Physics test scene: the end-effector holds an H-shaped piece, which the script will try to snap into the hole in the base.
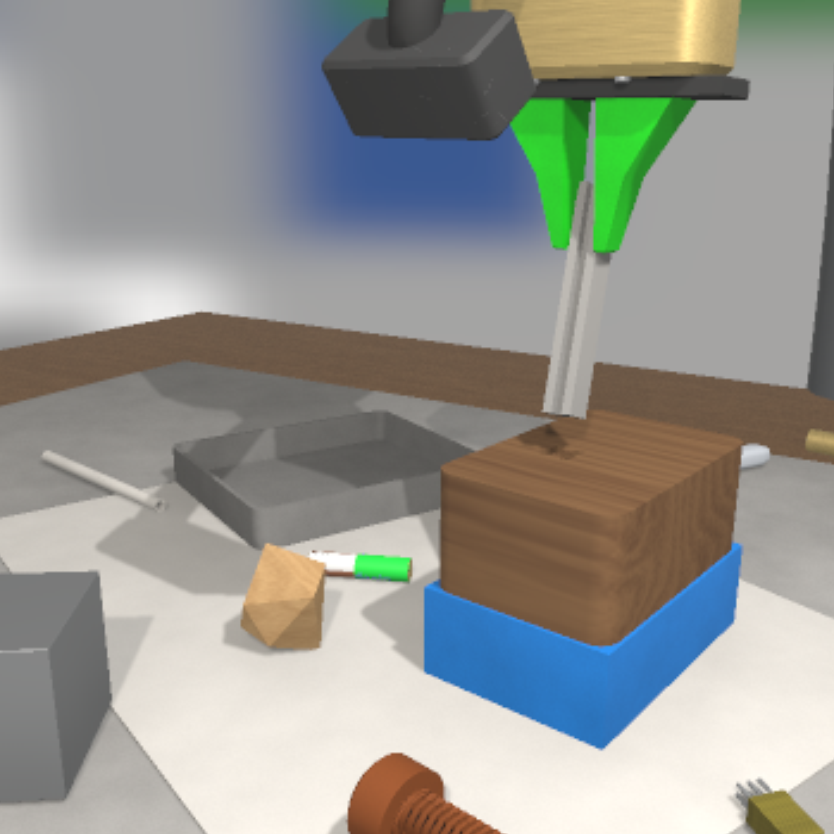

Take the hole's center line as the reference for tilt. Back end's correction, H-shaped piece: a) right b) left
b
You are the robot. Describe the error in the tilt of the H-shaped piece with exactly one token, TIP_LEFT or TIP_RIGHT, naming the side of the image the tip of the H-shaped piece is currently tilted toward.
TIP_LEFT
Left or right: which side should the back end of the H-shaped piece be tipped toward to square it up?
Left
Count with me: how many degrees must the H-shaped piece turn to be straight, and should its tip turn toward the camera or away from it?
19 degrees, away from the camera.
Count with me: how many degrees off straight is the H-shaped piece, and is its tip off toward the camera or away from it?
19 degrees, toward the camera.
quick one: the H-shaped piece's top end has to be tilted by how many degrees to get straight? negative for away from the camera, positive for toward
+19°
